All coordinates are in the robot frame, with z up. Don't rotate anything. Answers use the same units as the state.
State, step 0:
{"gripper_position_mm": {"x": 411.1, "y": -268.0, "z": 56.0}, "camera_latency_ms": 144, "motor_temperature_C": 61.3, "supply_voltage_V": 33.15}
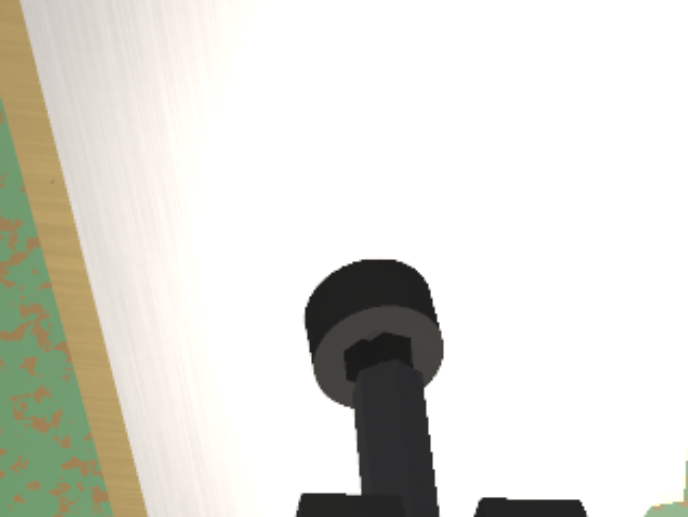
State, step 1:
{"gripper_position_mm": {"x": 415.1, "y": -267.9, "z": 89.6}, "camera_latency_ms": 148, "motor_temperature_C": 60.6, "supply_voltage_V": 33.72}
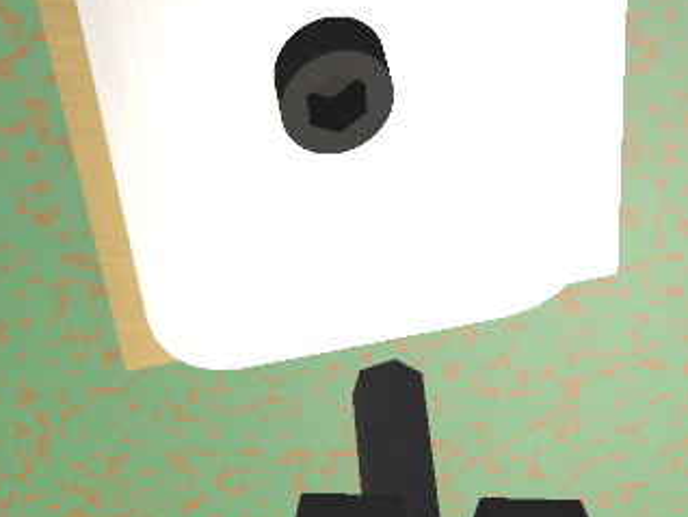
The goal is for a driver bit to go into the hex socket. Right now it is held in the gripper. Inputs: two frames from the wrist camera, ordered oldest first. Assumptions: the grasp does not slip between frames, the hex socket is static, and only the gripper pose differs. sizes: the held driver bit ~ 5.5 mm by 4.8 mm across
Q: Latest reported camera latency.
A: 148 ms
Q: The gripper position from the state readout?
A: {"x": 415.1, "y": -267.9, "z": 89.6}
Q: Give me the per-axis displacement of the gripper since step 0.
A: {"x": 4.0, "y": 0.1, "z": 33.6}
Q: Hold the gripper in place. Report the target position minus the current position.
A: {"x": 0.0, "y": 0.0, "z": 0.0}
